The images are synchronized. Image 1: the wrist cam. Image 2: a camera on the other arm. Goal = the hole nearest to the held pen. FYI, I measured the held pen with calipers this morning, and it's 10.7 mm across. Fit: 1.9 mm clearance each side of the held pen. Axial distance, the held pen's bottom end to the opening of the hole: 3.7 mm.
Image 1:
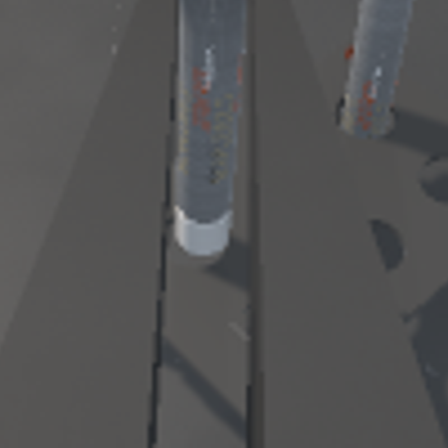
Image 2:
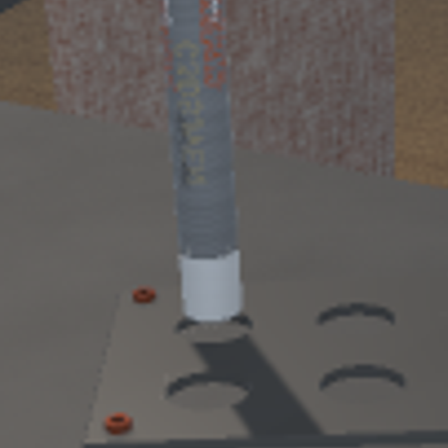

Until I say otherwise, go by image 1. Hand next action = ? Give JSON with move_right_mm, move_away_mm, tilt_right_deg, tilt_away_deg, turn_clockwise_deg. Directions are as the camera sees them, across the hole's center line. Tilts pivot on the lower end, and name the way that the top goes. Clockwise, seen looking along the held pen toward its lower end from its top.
{"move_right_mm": -1.9, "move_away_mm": 1.7, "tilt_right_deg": 0, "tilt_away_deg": 0, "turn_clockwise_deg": 0}
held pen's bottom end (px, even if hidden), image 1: (202, 236)
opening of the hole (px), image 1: (193, 239)
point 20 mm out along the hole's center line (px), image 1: (195, 185)
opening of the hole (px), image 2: (213, 326)
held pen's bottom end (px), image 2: (213, 313)
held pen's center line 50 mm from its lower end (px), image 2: (194, 42)
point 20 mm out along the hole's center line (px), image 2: (206, 226)
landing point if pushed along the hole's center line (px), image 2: (214, 331)
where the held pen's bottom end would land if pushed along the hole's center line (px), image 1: (202, 245)
